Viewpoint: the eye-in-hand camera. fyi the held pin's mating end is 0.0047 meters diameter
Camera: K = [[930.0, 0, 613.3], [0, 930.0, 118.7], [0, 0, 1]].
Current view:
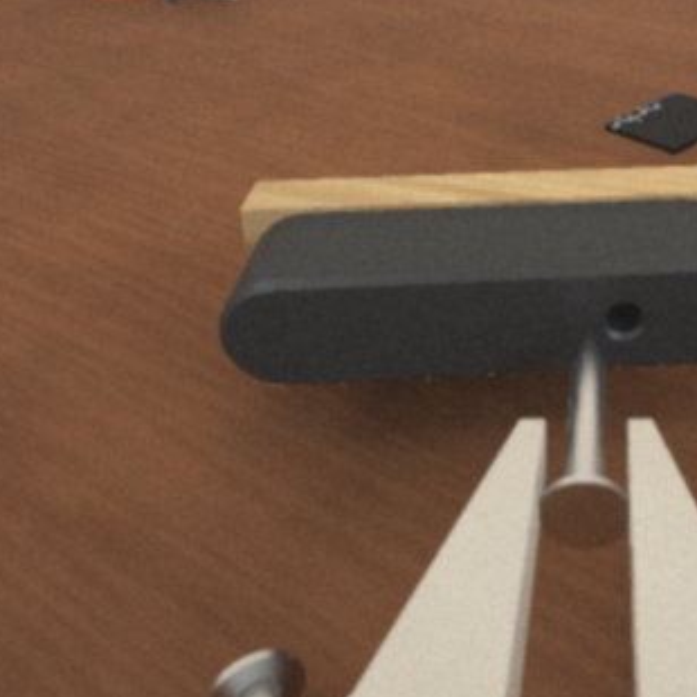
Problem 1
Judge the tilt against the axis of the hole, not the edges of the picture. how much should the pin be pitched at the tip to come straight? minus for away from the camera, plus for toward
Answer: -2°

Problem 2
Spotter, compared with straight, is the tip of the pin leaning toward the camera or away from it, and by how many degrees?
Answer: Toward the camera, 2°

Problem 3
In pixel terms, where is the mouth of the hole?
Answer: [624, 321]

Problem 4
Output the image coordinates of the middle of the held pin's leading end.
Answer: [589, 336]

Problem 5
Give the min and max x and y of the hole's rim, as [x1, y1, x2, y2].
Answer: [606, 306, 641, 336]

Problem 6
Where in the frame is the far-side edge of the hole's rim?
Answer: [625, 335]

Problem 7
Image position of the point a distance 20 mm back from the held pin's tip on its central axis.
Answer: [586, 443]

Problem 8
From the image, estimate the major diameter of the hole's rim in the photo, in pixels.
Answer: 35

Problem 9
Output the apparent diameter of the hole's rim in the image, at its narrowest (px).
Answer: 29

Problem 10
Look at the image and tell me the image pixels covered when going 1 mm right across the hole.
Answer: 7.0

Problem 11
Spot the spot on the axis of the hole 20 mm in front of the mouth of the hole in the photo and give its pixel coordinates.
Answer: [639, 417]

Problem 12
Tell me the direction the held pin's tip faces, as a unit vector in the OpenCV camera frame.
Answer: [0.00, -0.43, 0.90]

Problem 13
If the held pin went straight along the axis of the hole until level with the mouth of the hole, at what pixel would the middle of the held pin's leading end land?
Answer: [588, 324]
